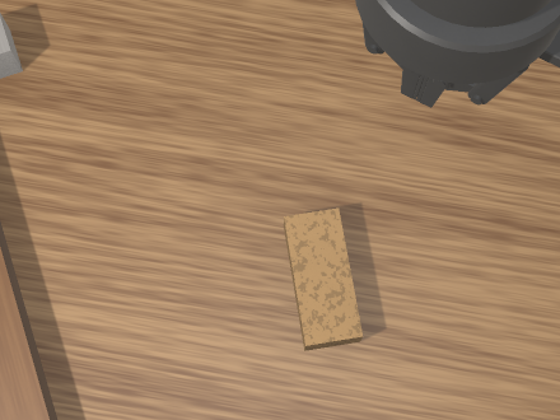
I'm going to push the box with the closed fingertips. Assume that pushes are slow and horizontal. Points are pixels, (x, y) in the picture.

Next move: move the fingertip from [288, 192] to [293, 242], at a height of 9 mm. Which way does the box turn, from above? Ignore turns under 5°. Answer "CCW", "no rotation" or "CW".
CCW
